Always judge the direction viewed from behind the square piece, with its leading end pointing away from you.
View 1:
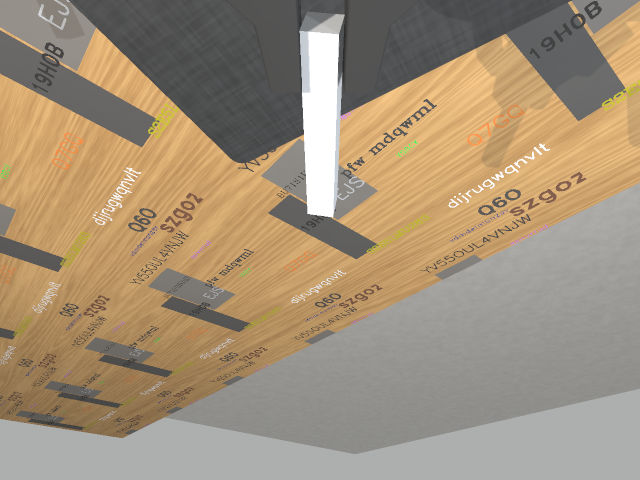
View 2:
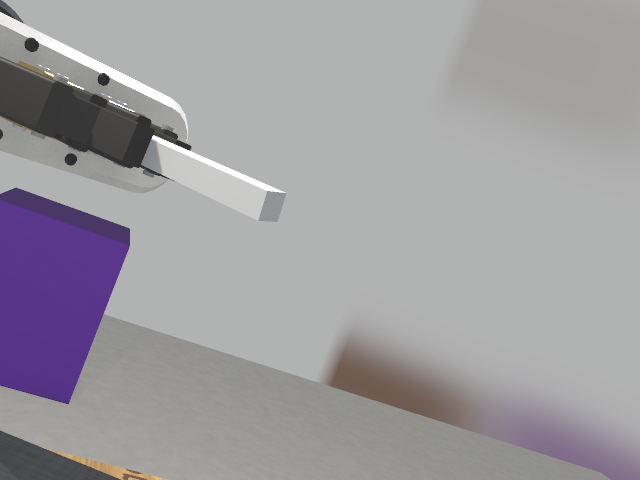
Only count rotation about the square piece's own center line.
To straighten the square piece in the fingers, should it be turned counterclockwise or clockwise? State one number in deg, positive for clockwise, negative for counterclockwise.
-10.0
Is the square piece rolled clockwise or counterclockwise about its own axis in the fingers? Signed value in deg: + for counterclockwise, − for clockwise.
-10.0
